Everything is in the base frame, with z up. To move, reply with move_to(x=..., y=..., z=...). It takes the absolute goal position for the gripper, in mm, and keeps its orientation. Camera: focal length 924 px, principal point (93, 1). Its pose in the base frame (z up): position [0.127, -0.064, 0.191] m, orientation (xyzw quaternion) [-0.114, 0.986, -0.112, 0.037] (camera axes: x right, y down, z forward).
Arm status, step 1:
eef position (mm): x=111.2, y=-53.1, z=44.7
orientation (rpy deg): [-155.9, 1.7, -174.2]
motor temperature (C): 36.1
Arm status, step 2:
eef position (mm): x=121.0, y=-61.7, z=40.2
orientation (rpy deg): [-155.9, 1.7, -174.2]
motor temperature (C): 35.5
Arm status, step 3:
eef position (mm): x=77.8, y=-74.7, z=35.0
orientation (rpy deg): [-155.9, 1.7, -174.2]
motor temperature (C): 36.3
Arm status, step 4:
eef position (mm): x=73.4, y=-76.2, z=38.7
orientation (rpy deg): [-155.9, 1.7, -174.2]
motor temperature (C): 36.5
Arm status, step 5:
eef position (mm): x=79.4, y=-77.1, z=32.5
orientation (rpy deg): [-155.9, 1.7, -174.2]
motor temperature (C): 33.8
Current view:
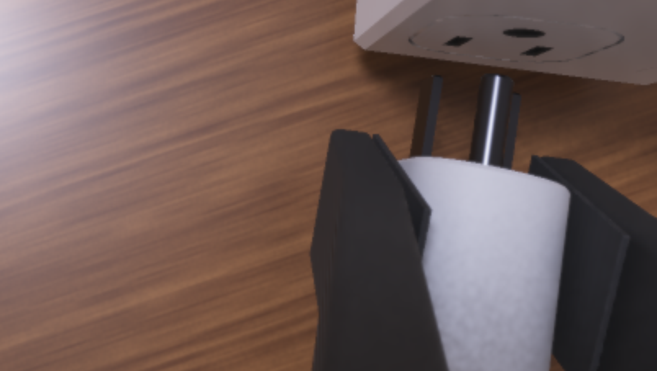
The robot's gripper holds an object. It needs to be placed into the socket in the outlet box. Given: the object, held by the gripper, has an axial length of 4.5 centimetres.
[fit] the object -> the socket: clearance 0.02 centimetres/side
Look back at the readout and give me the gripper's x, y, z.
x=79.4, y=-77.1, z=32.5

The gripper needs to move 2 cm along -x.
move_to(x=59.4, y=-77.1, z=32.5)

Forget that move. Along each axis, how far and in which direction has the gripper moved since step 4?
x=6.0, y=-0.9, z=-6.2
